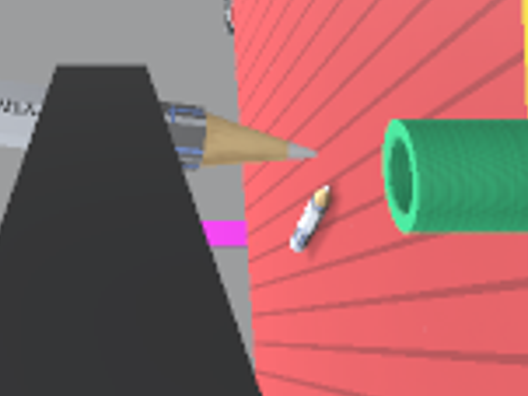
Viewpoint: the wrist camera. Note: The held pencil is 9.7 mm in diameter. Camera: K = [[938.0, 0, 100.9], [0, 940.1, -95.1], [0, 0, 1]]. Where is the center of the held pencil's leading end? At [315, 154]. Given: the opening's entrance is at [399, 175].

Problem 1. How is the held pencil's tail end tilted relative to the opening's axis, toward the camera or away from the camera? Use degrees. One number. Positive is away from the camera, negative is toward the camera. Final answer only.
-4

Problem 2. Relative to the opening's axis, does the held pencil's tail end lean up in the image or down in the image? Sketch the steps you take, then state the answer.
Leading end at [315, 154]
30 mm back along its center line: [123, 128]
If it were straight, that would be at [120, 154]
The difference has a component of 25.5 px up in the image
At about 6.73 px/mm, that's 25.5 / 6.73 = 3.8 mm
Its tail end leans asin(3.8 / 30) = 7° that way, so its leading end points down in the image
Final answer: Up

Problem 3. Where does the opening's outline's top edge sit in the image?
[396, 137]

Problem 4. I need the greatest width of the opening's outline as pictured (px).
76

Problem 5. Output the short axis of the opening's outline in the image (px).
22

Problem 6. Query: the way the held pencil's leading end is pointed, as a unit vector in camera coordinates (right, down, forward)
[0.99, 0.14, 0.04]

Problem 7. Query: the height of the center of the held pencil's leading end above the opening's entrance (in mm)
13.3

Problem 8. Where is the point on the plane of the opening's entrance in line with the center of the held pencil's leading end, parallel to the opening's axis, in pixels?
[401, 154]
